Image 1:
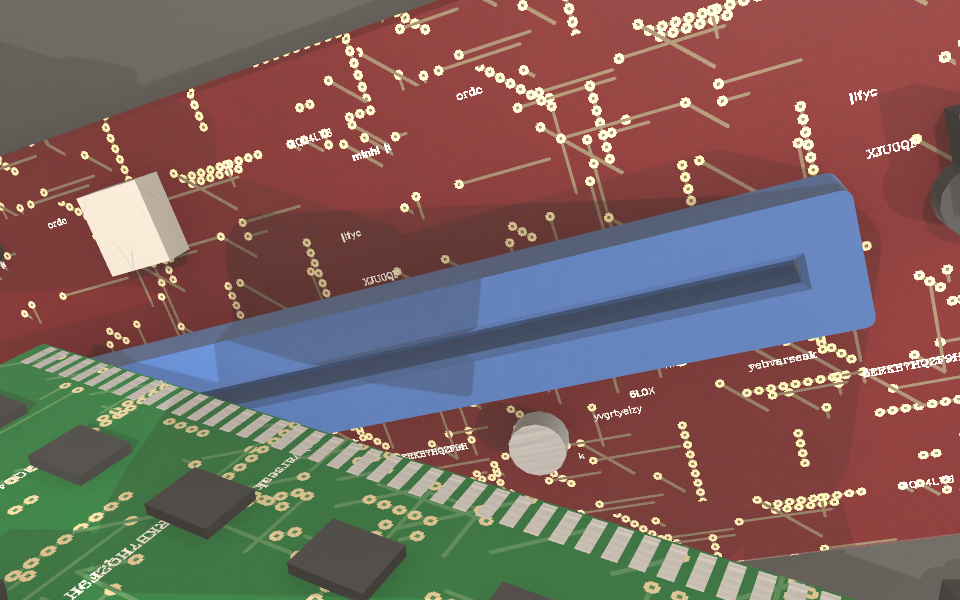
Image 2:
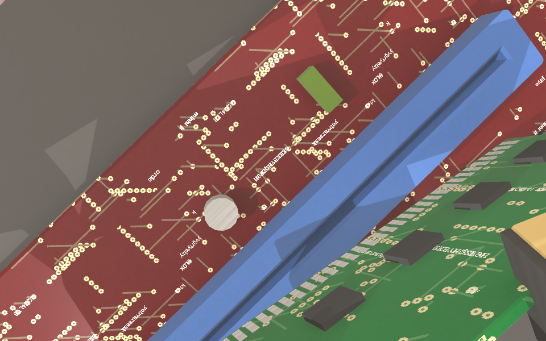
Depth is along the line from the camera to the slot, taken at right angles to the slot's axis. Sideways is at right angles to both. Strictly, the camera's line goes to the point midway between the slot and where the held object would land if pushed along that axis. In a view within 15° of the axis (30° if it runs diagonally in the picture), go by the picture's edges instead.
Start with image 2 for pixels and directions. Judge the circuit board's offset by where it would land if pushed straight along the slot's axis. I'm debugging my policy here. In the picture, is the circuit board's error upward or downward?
Downward

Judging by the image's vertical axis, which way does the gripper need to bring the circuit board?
Up

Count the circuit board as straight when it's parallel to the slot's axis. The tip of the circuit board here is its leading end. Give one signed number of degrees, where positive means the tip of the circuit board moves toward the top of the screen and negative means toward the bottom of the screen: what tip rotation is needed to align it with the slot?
11

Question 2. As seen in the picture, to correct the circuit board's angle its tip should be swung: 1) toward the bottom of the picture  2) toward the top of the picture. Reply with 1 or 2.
2

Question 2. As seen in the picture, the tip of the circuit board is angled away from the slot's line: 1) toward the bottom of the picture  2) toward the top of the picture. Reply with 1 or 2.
1

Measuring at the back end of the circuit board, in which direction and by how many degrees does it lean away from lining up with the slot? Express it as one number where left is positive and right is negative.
-13°

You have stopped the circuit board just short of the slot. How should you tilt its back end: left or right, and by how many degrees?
Left, 13°

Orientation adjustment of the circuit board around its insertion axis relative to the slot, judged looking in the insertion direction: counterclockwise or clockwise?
counterclockwise

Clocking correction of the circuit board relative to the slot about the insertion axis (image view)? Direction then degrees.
CCW 18 deg

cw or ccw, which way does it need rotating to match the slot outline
ccw

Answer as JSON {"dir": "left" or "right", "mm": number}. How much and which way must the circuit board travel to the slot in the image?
{"dir": "right", "mm": 6.5}

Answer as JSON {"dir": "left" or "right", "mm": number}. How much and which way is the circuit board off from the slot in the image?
{"dir": "left", "mm": 6.5}

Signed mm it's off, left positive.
6.5 mm
